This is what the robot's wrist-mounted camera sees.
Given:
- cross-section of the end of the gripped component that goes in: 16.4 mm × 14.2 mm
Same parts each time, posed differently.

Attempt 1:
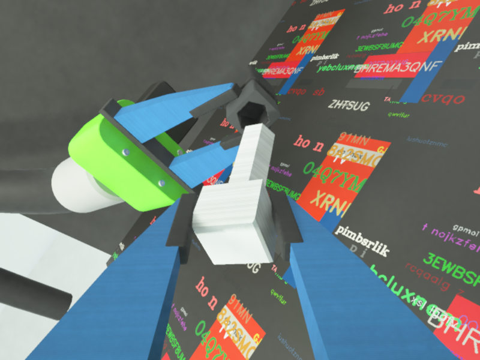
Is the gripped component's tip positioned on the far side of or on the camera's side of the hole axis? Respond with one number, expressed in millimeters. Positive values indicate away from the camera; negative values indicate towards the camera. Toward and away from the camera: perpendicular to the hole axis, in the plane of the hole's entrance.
4.5

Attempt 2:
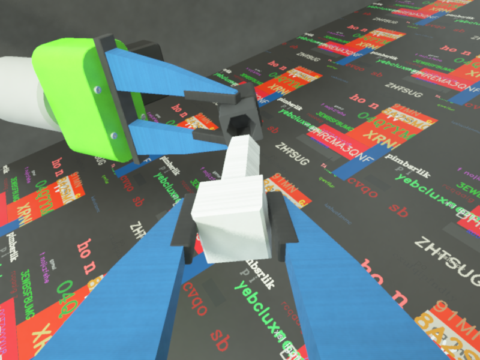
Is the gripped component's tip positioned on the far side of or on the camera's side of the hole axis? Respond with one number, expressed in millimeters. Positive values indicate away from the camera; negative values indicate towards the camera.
0.0

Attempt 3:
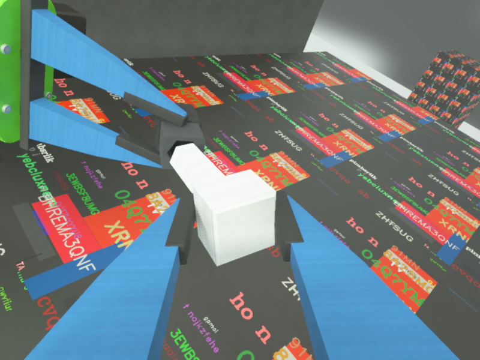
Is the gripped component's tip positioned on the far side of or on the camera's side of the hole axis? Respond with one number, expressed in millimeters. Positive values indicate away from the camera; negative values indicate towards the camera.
-5.5

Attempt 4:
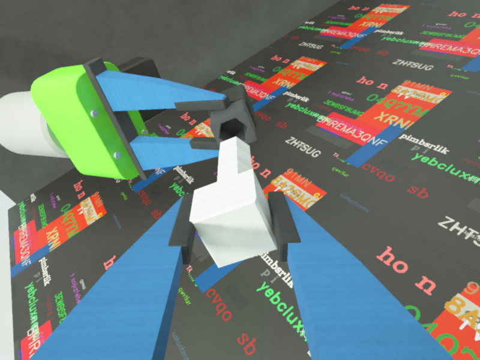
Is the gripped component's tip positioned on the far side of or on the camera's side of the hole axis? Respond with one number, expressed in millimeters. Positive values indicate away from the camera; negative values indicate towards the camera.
0.1

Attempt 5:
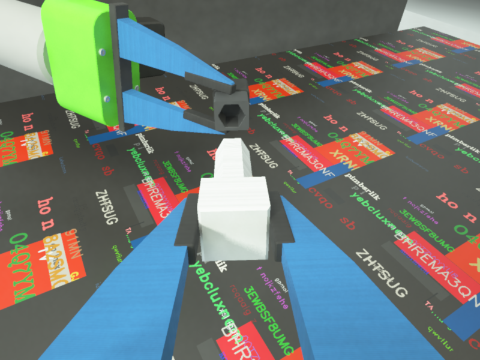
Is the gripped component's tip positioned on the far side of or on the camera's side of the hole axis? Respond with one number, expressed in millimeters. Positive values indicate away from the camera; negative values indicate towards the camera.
0.0

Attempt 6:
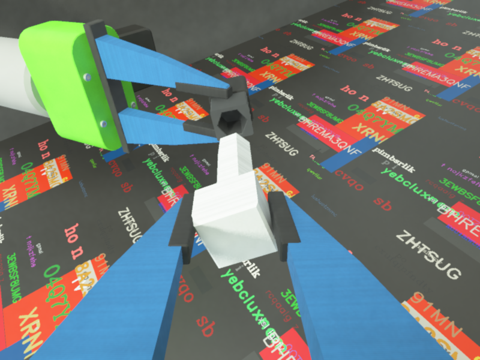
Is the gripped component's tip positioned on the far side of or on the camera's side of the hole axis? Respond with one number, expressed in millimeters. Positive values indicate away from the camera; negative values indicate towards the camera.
-0.1

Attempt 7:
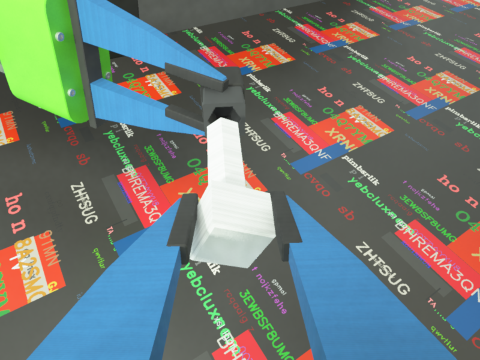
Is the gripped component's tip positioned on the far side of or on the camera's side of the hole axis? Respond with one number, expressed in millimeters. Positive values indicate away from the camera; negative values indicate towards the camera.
-3.2
